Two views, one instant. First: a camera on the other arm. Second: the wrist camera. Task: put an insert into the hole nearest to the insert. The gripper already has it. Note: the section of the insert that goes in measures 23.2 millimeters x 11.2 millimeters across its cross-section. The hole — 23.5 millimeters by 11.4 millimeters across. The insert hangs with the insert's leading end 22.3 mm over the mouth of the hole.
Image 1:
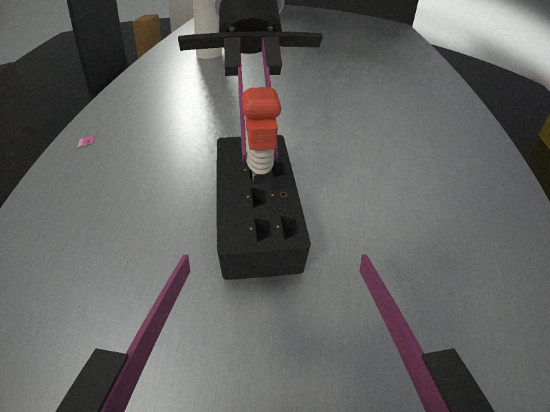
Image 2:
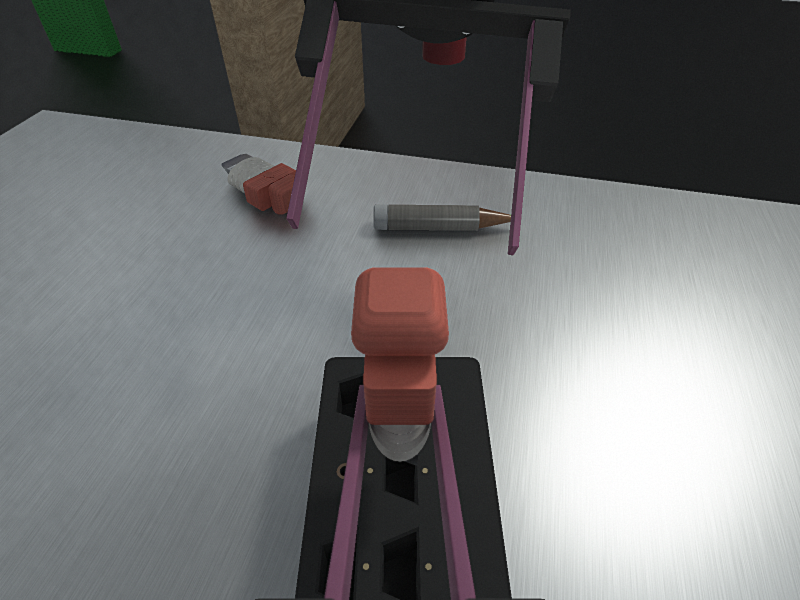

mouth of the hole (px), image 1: [259, 196]
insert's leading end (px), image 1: [259, 176]
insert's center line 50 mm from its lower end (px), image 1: [260, 122]
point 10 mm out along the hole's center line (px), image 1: [259, 187]
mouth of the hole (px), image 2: [400, 471]
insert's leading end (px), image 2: [400, 440]
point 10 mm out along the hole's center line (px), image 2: [400, 458]
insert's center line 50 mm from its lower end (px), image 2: [400, 347]
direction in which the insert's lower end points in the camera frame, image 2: [0.00, 0.71, 0.71]
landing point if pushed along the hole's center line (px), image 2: [400, 471]
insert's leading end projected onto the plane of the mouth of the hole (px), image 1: [259, 196]

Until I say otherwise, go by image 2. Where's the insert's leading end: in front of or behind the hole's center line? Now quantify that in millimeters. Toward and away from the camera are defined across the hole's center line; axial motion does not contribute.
0.0 mm
